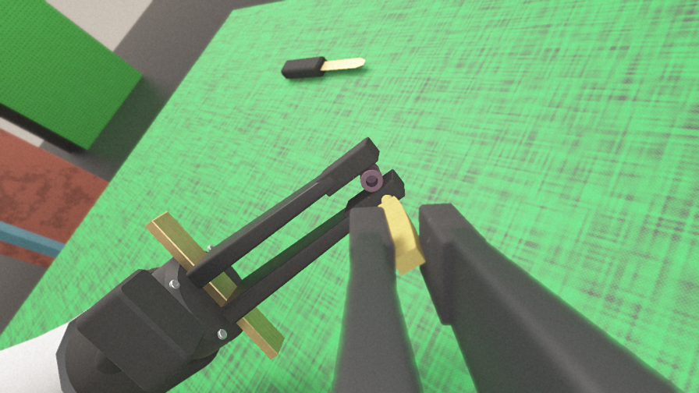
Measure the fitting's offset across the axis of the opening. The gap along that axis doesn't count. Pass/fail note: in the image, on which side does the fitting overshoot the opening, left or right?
Right
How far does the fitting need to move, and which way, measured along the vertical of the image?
5.7 mm toward the top
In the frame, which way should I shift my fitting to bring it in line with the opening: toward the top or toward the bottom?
top
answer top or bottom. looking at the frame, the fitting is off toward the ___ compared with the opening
bottom
